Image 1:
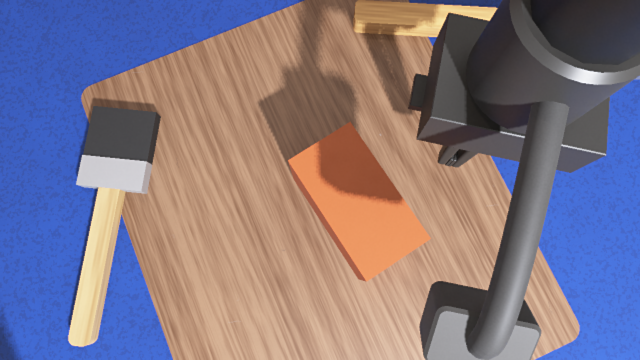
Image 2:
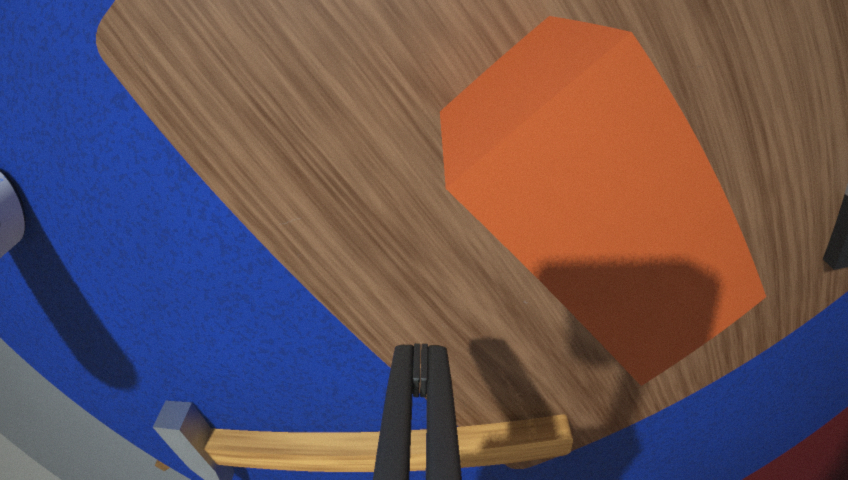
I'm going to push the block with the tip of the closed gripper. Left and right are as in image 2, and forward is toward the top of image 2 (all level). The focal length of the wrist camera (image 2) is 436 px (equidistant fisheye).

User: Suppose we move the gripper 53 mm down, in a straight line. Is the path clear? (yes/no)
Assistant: yes

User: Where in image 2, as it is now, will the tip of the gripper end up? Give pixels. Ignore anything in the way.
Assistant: (423, 261)

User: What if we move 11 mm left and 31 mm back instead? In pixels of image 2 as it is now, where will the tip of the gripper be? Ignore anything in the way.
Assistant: (392, 408)

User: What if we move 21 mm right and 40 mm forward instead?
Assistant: (498, 248)
